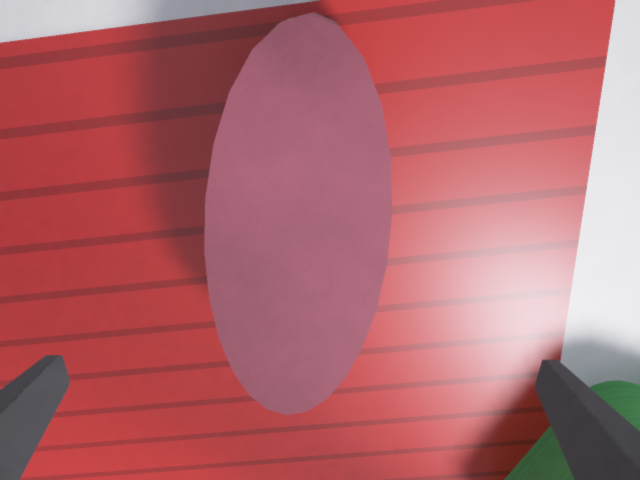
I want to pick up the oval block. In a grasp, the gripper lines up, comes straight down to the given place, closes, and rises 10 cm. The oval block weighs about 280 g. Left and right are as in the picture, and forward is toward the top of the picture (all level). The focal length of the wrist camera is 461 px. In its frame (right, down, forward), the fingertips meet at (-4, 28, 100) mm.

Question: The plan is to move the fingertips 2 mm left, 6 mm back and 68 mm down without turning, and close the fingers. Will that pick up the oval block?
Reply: Yes.

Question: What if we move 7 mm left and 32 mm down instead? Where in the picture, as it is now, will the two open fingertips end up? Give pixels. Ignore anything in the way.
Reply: (98, 287) and (465, 290)

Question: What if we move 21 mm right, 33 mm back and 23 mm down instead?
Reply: (204, 399) and (552, 402)

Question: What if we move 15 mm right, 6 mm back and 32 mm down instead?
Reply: (180, 305) and (541, 308)
